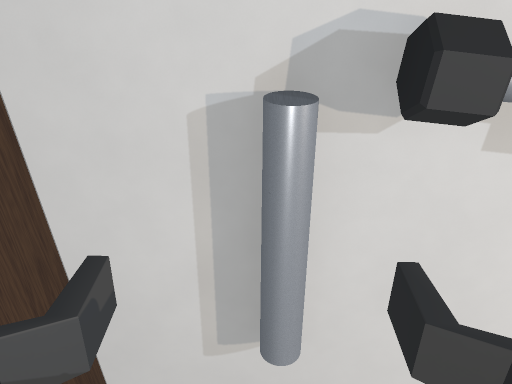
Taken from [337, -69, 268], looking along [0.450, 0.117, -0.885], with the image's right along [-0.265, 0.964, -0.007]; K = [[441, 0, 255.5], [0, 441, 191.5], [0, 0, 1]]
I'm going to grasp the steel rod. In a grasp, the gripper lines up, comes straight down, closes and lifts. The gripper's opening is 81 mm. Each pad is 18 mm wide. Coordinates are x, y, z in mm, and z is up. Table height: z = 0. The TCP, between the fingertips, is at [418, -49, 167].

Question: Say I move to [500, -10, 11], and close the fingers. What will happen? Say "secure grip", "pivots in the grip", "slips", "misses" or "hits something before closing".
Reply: secure grip
